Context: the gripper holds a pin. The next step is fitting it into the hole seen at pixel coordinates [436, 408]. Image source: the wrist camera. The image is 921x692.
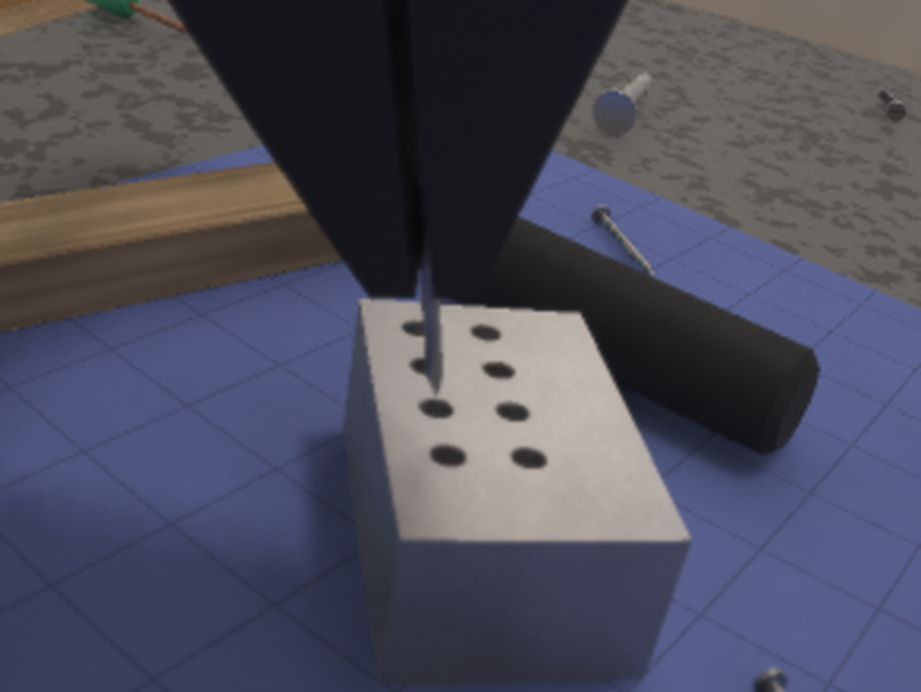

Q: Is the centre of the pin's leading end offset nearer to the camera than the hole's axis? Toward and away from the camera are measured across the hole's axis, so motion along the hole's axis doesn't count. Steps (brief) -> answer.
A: Lower end at (436, 395), hole at (436, 408)
Gap along the axis ≈ 5.2 mm
Pushed straight in, it lands at (430, 430)
Its miss has a component of 23.1 px nearer to the camera
Scale that way ≈ 4.41 px/mm
Offset = 23.1 / 4.41 = 5.2 mm
Answer: Yes

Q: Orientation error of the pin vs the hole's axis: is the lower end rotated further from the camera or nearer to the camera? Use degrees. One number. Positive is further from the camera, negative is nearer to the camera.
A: 6
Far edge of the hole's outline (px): (437, 399)
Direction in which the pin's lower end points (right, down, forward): [-0.02, 0.87, 0.49]
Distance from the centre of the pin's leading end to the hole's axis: 5.2 mm
